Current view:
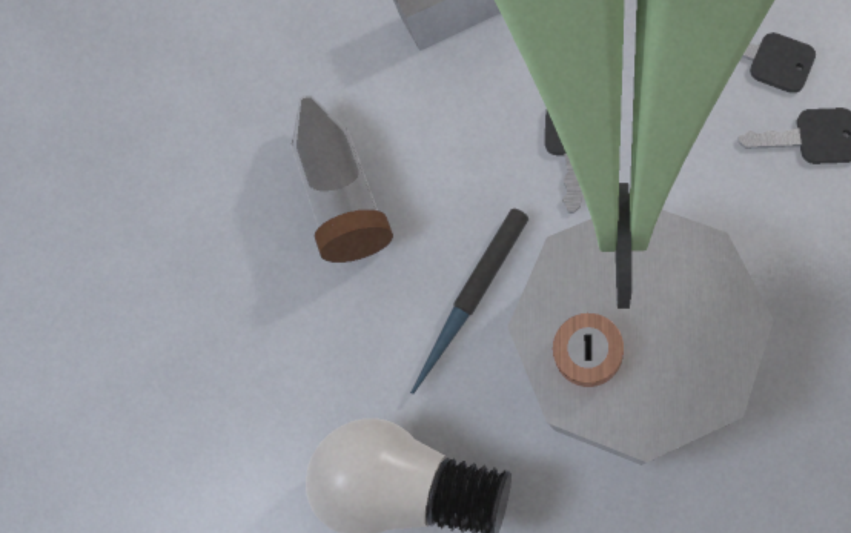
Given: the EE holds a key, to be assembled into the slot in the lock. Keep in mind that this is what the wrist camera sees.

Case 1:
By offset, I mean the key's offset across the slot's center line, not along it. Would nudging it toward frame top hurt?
Yes
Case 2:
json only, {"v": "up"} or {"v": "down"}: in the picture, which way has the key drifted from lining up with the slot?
{"v": "up"}
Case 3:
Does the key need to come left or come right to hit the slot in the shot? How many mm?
Left, 10.5 mm
